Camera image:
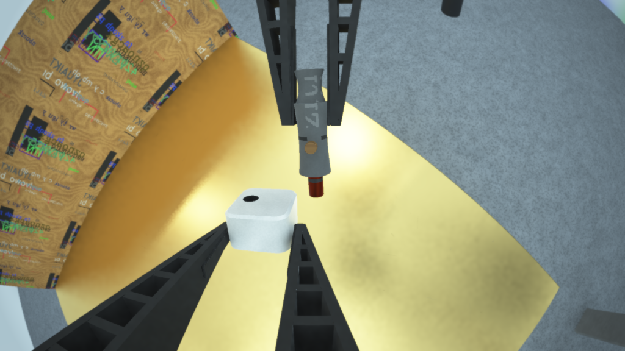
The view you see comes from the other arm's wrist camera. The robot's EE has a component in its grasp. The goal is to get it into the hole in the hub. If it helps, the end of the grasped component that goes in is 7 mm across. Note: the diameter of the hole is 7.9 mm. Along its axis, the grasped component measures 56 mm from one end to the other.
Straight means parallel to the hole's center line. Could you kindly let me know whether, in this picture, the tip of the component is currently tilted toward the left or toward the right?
The tip is tilted toward the right.
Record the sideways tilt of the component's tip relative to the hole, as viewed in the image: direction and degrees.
Right, 3°
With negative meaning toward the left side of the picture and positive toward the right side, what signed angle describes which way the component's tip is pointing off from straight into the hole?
+3°
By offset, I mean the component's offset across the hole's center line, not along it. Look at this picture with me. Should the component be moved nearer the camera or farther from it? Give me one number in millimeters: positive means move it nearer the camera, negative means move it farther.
-13.0 mm
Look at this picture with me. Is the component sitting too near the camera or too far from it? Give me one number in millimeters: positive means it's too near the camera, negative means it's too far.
+13.0 mm
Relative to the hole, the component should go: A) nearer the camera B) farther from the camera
B
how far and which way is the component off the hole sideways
32.4 mm right
